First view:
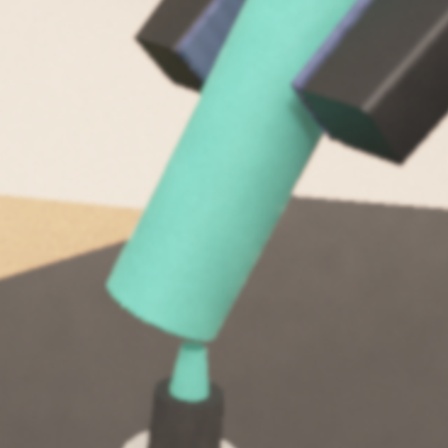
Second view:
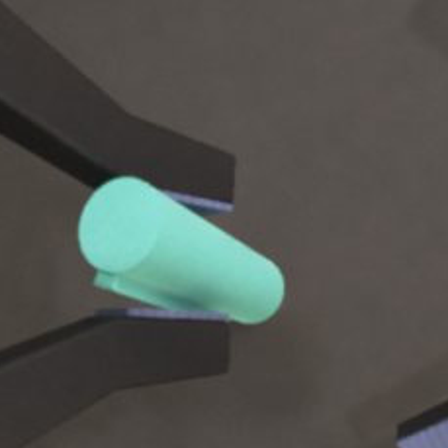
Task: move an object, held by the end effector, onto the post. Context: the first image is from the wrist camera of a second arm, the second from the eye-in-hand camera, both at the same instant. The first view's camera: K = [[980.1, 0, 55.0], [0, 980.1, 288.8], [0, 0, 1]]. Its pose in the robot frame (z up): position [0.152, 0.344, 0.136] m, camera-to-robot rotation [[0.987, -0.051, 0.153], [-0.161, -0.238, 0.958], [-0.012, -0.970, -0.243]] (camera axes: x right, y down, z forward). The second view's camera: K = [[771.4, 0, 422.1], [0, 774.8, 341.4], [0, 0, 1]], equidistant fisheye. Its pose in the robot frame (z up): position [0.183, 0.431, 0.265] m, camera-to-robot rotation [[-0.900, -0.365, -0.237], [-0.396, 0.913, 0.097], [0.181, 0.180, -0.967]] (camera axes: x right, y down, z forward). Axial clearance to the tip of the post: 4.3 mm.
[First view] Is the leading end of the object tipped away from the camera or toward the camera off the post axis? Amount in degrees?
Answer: toward, 6°
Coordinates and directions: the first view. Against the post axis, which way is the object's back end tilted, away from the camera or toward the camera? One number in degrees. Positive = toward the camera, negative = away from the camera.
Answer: -6
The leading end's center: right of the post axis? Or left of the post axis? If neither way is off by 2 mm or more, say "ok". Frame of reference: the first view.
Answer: left
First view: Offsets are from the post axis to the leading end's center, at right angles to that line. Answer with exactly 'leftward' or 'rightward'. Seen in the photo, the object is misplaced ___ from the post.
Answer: leftward
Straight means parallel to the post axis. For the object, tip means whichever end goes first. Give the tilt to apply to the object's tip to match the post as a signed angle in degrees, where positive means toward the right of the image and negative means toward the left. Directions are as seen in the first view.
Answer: +22°
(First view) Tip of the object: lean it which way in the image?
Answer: Right
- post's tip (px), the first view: (193, 346)
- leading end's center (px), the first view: (160, 310)
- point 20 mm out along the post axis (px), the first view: (208, 180)
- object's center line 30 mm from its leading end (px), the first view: (284, 70)
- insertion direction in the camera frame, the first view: [-0.03, 0.93, 0.36]
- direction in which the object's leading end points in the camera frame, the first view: [-0.41, 0.86, 0.29]
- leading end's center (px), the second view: (252, 290)
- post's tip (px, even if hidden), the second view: (236, 279)
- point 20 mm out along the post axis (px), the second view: (233, 276)
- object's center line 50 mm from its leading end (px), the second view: (133, 231)
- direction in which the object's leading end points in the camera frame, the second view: [0.15, 0.11, 0.98]
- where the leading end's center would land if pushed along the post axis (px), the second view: (252, 290)
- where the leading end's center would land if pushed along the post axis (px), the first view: (157, 344)
